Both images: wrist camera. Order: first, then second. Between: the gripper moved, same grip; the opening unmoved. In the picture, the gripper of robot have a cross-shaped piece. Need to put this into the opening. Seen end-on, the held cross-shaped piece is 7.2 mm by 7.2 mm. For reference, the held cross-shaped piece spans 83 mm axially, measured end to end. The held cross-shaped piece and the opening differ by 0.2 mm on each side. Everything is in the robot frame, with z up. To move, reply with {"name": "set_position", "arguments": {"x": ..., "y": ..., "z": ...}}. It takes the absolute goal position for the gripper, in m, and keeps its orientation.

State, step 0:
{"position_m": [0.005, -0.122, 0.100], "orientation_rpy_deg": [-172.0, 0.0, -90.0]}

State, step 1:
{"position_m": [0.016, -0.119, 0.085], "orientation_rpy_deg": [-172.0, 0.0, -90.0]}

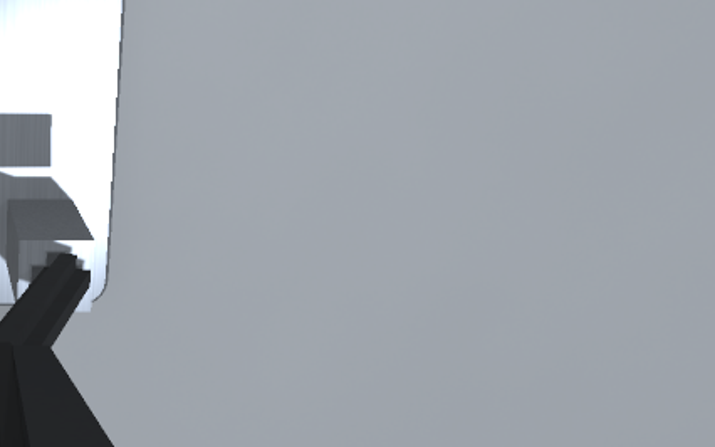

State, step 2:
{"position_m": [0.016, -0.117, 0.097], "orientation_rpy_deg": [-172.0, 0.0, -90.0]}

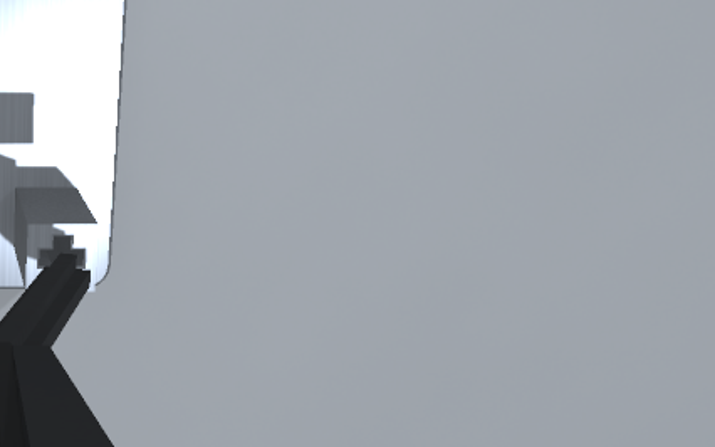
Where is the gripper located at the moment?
[0.016, -0.117, 0.097]
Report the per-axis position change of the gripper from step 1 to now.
[0.000, 0.002, 0.012]
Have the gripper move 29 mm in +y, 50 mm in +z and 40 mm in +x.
{"name": "set_position", "arguments": {"x": 0.056, "y": -0.088, "z": 0.147}}
